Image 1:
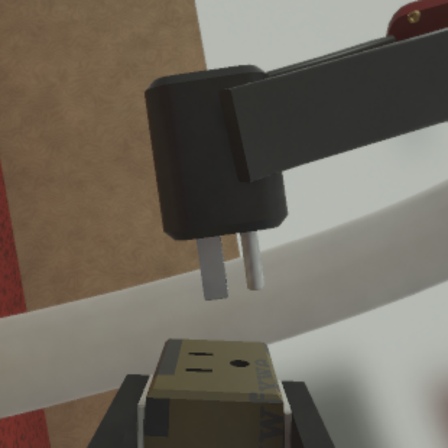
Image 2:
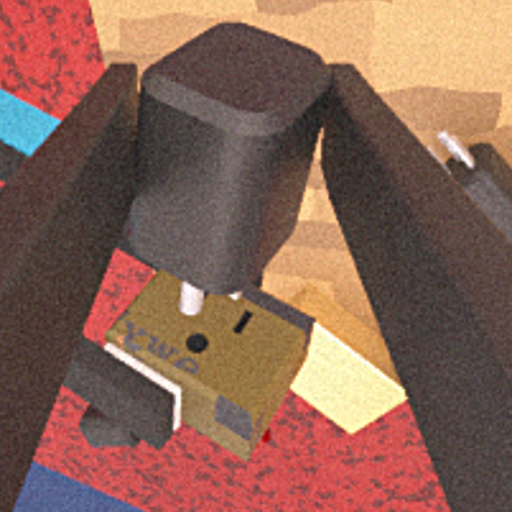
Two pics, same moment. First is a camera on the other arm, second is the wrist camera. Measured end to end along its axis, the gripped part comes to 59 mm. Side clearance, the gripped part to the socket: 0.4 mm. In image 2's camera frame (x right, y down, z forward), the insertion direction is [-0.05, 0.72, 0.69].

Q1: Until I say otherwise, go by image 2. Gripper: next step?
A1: Tilt the gripped part's back end 5° left and 8° towards the camera, pivoting on its leading end. Move the gripped part 1.7 mm right and 3.7 mm away from the camera. Then guide it straight in.
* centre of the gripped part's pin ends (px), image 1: (235, 291)
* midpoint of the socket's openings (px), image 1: (218, 362)
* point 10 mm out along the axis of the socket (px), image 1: (219, 326)
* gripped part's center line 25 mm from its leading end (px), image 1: (222, 202)
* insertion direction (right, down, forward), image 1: [-0.03, 1.00, 0.01]
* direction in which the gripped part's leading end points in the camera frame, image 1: [0.14, 0.99, 0.00]
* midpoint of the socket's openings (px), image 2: (210, 325)
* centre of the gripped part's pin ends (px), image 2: (204, 291)
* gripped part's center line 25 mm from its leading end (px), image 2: (218, 207)
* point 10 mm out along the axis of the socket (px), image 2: (211, 302)
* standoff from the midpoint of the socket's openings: 19.7 mm
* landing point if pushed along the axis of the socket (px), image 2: (203, 338)
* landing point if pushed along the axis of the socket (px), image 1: (232, 362)
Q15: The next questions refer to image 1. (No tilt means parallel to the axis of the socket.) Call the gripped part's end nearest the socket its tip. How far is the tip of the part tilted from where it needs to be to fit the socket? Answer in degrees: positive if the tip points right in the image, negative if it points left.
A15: +10°
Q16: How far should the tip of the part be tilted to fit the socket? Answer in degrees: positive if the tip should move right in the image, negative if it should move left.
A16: -10°
